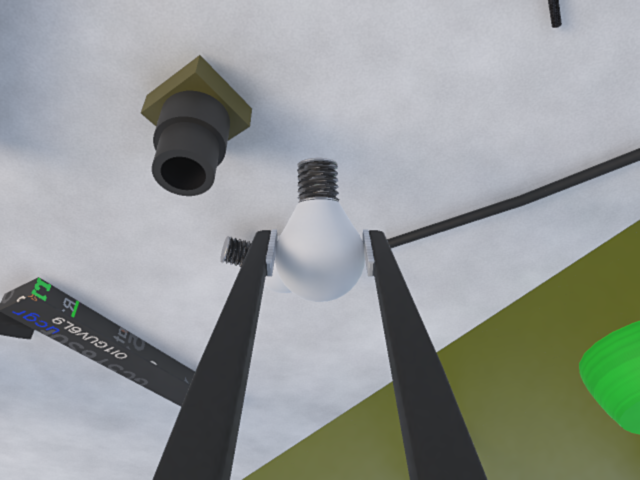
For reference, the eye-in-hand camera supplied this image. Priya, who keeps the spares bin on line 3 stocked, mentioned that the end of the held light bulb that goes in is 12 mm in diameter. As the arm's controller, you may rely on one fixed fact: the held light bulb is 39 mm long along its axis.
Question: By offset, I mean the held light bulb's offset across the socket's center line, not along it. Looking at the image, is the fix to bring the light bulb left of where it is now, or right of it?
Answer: The fix is to bring it left.
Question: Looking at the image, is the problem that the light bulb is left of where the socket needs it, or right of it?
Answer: It's right of it.
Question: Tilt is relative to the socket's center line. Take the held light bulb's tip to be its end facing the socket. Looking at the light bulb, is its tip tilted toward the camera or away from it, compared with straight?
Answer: toward
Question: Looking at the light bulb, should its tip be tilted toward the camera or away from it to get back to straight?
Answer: away
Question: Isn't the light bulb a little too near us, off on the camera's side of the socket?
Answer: Yes
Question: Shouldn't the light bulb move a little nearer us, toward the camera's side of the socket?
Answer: No
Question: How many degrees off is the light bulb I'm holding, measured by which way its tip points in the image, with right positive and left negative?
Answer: -7°
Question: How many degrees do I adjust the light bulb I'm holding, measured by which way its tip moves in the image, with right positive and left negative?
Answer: 7°
